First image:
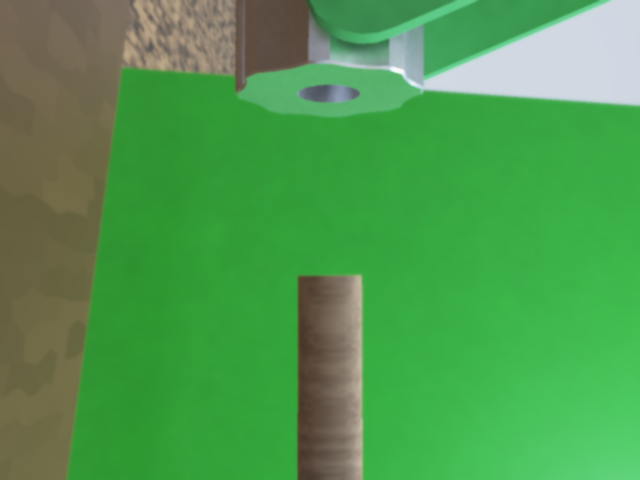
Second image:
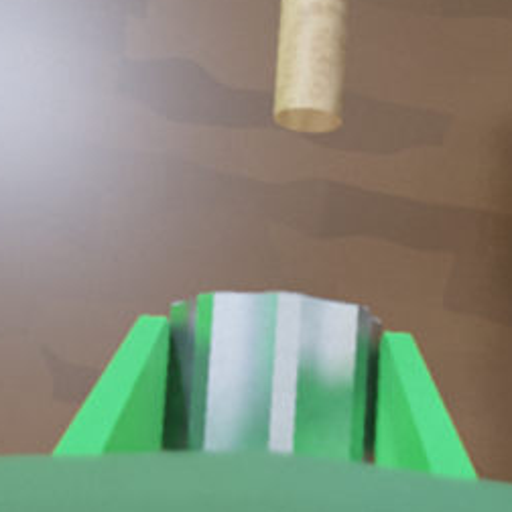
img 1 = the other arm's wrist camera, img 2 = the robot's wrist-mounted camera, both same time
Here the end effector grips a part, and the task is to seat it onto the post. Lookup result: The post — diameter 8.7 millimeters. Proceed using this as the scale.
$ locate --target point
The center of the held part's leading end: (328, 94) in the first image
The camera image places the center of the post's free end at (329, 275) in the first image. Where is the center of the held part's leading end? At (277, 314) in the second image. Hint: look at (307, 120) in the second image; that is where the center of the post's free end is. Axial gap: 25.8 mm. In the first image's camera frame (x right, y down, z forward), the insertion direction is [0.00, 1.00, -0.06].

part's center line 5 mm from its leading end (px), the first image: (328, 59)
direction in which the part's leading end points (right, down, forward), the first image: [0.00, 1.00, -0.05]
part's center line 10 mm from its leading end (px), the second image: (272, 391)
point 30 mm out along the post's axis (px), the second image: (293, 347)
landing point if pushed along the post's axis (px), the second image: (290, 118)
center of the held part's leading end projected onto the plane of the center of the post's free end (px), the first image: (328, 275)

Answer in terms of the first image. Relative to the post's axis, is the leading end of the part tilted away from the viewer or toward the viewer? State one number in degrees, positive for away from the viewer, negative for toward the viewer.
0.1

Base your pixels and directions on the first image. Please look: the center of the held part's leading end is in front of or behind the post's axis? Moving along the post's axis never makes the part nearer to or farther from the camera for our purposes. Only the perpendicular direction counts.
behind

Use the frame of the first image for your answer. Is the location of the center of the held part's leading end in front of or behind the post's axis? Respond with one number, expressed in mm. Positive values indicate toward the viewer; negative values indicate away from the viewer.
-2.3

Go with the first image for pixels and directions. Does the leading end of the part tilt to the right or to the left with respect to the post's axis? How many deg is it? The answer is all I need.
0.1 degrees left

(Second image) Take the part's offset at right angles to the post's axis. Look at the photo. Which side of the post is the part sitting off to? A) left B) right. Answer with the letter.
A

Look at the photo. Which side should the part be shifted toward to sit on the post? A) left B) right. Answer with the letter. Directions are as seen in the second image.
B
